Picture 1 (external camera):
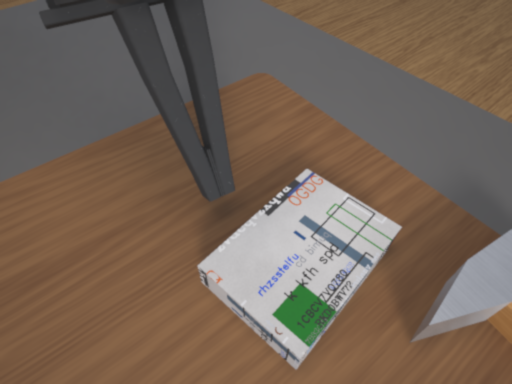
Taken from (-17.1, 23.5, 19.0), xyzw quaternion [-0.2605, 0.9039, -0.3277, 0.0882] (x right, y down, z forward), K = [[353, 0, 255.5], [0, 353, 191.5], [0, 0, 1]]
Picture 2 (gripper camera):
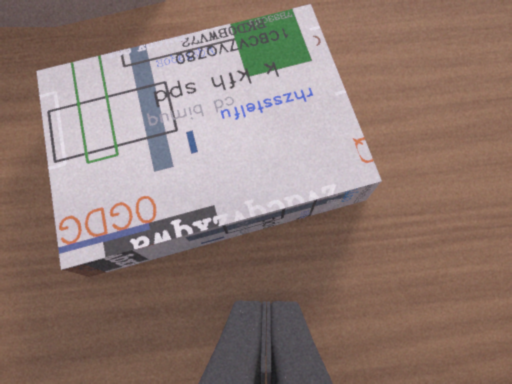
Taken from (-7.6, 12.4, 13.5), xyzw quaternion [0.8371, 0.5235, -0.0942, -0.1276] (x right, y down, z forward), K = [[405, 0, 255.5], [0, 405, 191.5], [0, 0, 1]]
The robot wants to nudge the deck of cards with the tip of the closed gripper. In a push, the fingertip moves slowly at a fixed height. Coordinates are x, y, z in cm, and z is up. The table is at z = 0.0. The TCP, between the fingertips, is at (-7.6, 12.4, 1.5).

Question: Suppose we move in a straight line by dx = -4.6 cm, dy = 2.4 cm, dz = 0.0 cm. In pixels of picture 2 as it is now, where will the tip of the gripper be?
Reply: (269, 155)

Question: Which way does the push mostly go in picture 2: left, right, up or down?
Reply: up

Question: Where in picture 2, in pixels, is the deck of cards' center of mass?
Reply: (203, 136)

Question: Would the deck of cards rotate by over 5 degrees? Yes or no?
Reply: Yes

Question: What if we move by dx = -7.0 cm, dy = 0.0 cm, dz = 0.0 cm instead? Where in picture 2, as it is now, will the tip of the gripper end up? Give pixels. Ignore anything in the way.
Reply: (173, 127)

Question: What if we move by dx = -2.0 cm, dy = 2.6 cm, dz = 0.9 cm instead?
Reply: (318, 216)
